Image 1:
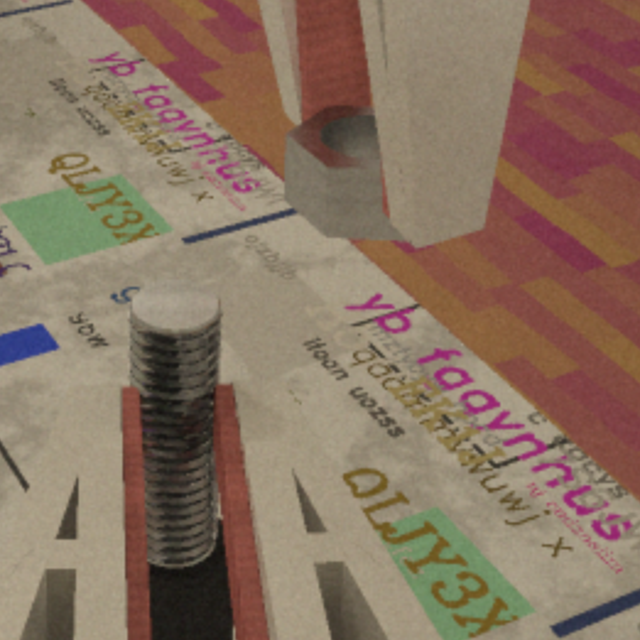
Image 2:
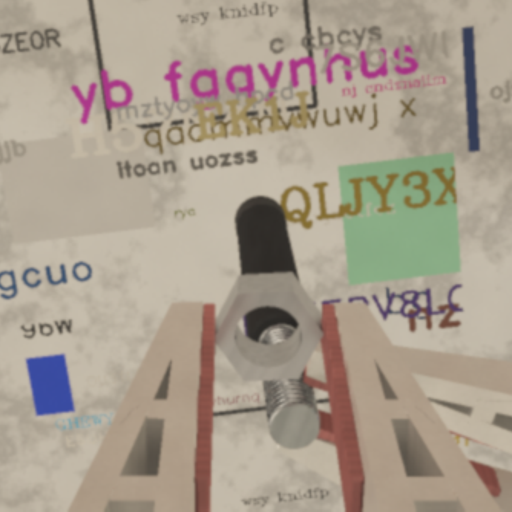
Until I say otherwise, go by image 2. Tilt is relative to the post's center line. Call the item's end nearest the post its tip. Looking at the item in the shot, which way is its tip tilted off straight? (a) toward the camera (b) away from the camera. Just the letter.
b
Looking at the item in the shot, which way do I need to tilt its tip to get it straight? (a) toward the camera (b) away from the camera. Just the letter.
a
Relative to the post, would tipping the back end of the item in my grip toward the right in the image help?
Yes
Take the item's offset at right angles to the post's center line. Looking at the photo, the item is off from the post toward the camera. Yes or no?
Yes
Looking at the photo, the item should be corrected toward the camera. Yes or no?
No
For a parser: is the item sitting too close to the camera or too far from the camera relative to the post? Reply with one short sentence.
It is too close to the camera.
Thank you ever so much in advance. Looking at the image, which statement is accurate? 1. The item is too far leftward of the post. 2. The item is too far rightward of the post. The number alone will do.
1
